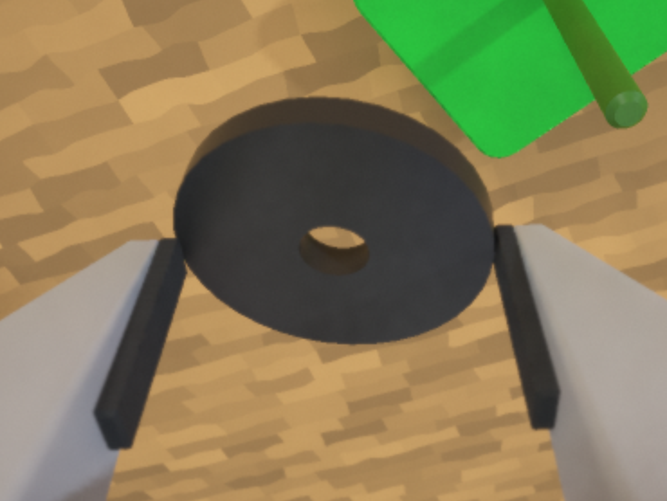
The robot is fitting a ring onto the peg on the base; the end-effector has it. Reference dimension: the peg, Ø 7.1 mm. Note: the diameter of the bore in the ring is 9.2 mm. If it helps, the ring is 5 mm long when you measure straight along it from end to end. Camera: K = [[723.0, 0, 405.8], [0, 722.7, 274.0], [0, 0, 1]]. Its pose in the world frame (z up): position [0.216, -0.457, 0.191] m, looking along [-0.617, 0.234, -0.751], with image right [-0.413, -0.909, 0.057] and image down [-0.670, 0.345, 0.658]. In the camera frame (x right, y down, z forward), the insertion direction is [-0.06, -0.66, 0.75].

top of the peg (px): (628, 114)
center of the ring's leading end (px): (338, 224)
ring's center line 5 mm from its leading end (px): (334, 251)
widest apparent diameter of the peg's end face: 30 px
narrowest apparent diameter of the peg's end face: 23 px
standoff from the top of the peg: 27.9 mm
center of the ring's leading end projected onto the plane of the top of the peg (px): (341, 120)

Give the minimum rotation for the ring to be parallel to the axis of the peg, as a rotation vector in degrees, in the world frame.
[9, 4, 0]

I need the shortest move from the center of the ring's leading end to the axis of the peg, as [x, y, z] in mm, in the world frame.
[-19.9, -43.0, 0.0]

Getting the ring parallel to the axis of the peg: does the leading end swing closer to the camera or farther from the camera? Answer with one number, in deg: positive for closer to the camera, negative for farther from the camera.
-6

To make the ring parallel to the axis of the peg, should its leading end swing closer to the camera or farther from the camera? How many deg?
6 degrees farther

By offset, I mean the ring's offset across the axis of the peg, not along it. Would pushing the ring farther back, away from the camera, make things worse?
No

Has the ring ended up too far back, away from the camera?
No

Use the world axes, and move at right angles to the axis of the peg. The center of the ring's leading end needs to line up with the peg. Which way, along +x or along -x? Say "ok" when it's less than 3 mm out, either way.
-x

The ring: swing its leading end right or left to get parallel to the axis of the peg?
left

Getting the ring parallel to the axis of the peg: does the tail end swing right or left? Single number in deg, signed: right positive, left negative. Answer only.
9
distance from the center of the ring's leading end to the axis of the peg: 47.4 mm
